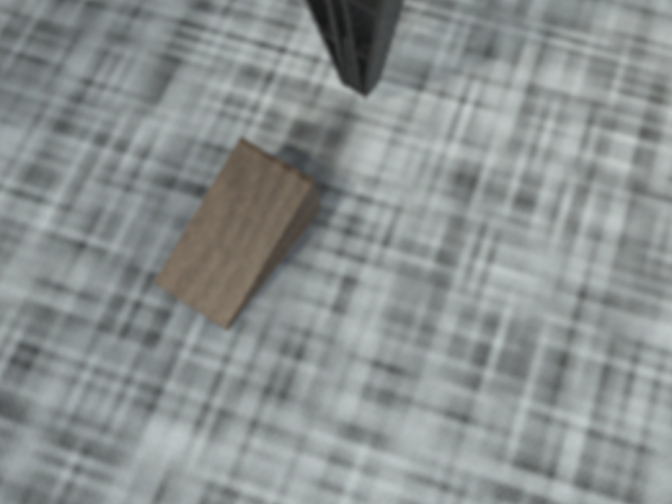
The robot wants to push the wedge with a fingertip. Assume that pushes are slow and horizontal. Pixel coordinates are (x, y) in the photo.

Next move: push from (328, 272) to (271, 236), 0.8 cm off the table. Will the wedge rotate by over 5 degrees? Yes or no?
No

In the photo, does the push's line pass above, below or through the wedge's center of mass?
Through it
